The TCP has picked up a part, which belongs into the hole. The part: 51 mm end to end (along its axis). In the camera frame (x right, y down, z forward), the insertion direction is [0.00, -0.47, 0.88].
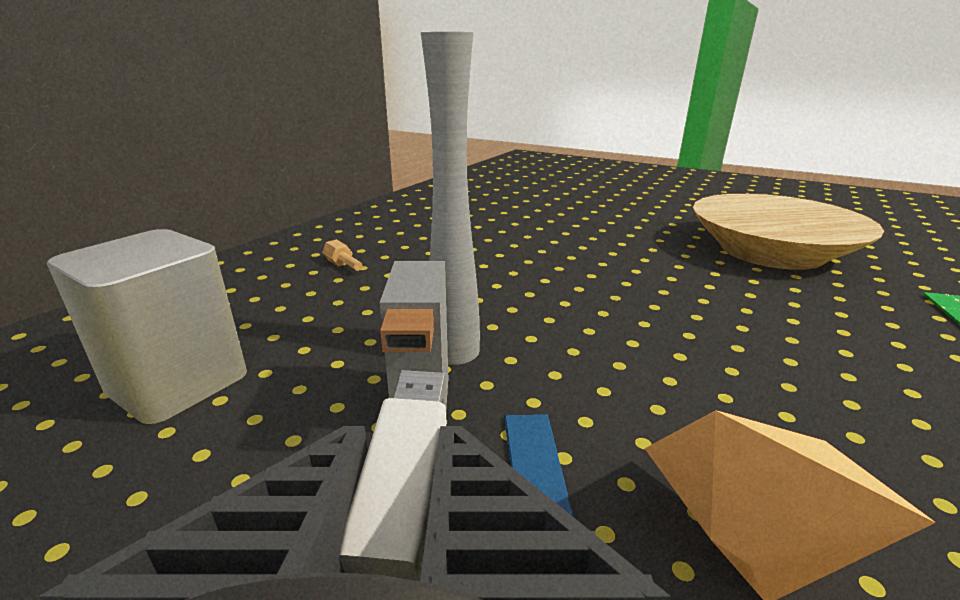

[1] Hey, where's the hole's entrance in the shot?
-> (405, 341)
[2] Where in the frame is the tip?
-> (423, 376)
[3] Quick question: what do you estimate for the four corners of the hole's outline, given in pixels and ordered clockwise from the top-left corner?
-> (385, 334), (425, 334), (426, 348), (386, 348)
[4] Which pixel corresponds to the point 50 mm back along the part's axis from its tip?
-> (378, 565)
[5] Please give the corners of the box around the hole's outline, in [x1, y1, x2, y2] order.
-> [385, 334, 426, 348]
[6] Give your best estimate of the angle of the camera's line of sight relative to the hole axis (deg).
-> 32.9 degrees
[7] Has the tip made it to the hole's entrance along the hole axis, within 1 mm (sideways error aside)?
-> no
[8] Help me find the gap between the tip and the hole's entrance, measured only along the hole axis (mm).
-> 23 mm
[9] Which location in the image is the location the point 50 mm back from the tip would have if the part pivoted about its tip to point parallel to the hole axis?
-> (400, 539)
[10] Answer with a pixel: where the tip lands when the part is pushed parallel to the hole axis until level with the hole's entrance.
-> (430, 332)
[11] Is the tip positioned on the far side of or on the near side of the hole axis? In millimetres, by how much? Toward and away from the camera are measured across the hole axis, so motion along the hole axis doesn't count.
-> near side, 5 mm
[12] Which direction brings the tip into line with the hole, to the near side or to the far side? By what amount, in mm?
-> far side, 5 mm
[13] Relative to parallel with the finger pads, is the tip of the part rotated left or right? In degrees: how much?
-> right, 5.6 degrees
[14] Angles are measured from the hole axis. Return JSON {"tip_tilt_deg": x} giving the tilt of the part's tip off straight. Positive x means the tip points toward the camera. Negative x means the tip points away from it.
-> {"tip_tilt_deg": 11.5}
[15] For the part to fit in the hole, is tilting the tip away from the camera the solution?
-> Yes
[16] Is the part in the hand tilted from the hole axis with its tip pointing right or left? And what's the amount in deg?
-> right, 3.4 degrees
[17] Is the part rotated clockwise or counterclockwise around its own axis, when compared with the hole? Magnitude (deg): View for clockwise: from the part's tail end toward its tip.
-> clockwise, 0.1 degrees
